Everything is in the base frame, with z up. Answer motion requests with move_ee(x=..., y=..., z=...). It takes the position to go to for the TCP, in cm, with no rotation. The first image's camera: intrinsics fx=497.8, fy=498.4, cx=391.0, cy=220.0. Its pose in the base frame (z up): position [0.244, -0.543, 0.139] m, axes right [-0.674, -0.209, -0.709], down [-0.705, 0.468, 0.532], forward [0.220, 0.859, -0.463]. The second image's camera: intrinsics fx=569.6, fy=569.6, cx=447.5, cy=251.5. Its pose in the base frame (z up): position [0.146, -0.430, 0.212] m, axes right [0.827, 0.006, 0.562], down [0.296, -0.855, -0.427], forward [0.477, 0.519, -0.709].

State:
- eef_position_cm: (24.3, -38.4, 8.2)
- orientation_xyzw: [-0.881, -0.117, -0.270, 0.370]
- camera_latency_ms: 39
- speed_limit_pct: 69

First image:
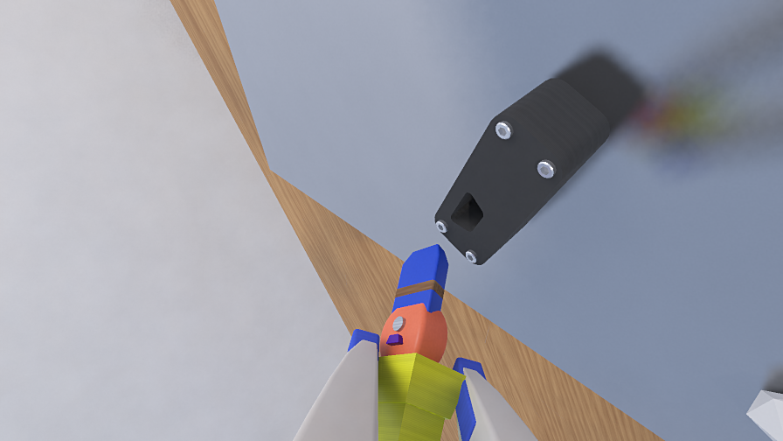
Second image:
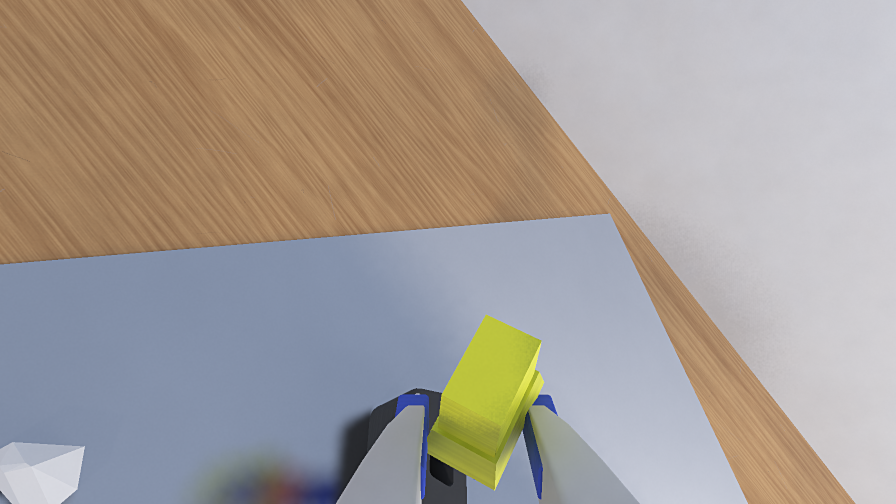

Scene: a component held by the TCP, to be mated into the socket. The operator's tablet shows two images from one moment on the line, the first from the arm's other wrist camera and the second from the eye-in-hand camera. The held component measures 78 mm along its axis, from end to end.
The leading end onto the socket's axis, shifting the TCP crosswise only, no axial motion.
move_ee(x=24.5, y=-38.1, z=8.2)
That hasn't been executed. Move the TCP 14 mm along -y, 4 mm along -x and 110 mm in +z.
move_ee(x=23.9, y=-39.8, z=19.2)
